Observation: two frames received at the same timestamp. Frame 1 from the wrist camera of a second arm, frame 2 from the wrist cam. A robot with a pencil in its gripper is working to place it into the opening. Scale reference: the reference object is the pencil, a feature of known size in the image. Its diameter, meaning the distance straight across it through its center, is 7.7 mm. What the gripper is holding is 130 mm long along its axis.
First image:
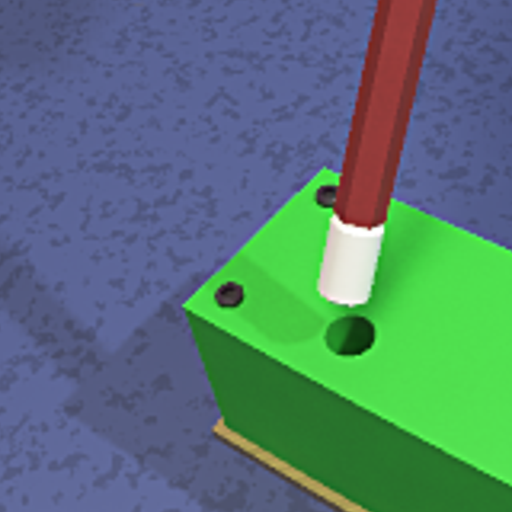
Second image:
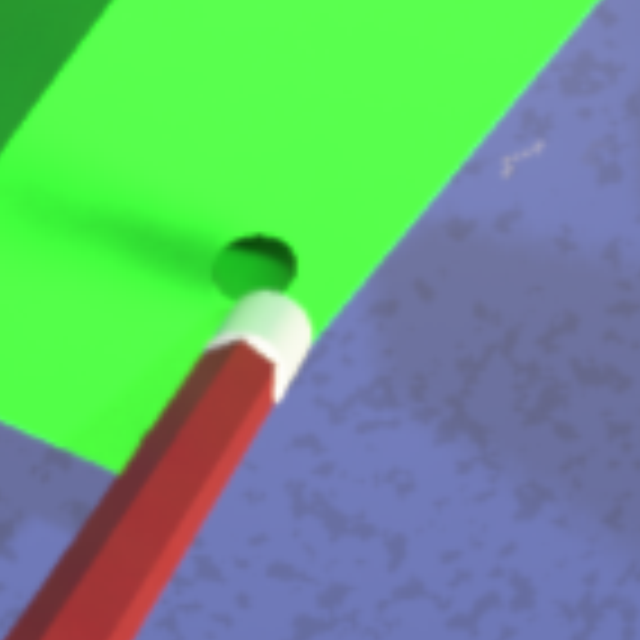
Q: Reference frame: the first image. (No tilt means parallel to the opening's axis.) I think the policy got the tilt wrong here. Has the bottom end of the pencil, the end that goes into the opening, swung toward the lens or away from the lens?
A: toward

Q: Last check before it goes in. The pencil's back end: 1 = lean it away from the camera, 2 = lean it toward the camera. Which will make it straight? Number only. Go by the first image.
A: 2

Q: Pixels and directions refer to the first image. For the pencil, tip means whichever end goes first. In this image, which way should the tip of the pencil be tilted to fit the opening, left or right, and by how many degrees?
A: Right, 19.4 degrees

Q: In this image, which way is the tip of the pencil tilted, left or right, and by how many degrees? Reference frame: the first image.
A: Left, 19.4 degrees

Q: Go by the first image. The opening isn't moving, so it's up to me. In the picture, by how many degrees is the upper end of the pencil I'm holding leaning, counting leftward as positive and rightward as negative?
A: -19.4°
